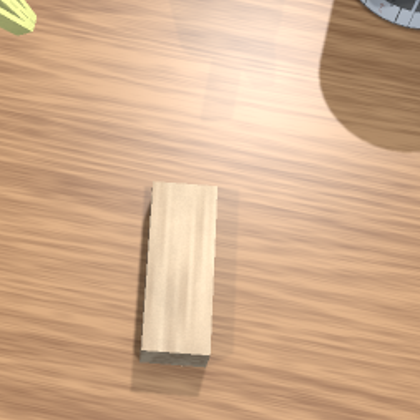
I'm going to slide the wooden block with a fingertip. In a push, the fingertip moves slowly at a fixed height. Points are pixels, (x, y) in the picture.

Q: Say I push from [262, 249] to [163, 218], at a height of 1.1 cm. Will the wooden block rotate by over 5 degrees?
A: Yes.
